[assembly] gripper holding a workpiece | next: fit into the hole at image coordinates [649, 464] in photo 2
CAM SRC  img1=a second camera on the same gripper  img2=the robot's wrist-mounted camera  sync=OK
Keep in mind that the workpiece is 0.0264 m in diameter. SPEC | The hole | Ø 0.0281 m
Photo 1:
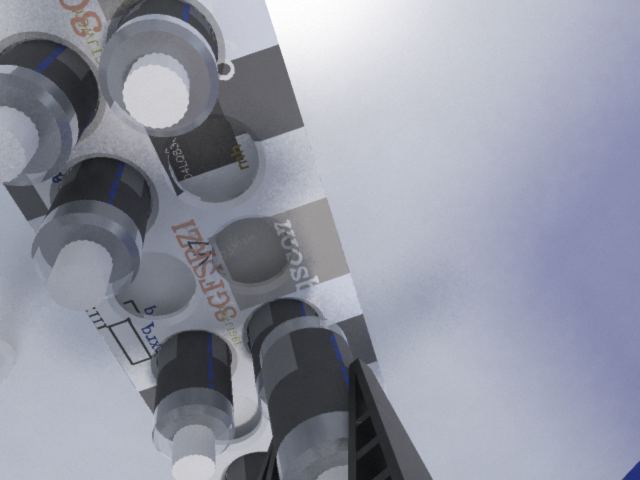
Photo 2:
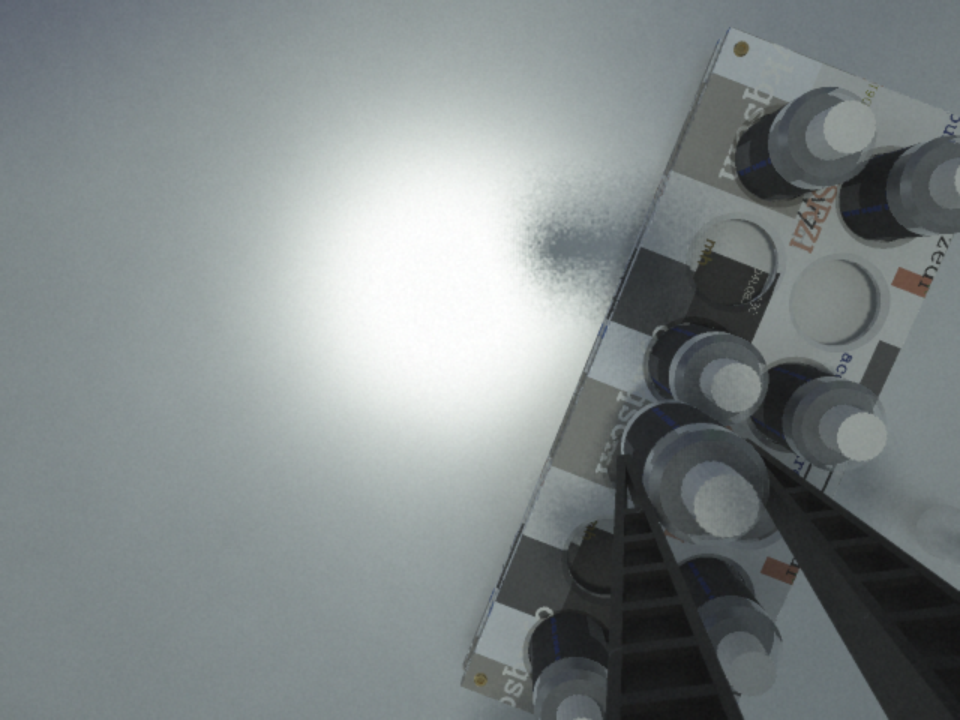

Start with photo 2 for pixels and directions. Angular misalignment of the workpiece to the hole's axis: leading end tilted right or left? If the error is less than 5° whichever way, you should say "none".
none
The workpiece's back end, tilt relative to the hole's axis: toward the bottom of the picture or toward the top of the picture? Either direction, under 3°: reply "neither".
neither
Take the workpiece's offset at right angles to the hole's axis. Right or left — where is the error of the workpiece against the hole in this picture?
Left
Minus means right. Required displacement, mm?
-2.4 mm
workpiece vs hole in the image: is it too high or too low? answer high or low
high
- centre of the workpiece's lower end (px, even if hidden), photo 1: [302, 347]
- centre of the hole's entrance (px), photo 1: [253, 256]
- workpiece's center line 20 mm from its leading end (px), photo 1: [315, 395]
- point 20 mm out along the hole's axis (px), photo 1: [258, 288]
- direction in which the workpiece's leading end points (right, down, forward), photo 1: [-0.20, -0.50, 0.84]
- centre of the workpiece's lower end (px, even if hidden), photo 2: [667, 445]
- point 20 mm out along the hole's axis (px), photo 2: [661, 481]
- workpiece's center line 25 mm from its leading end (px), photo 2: [687, 465]
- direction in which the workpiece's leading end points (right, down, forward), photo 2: [0.05, -0.09, 0.99]
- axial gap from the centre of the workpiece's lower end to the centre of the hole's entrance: 38.0 mm
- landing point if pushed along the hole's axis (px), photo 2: [643, 419]
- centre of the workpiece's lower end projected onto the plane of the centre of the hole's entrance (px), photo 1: [286, 279]
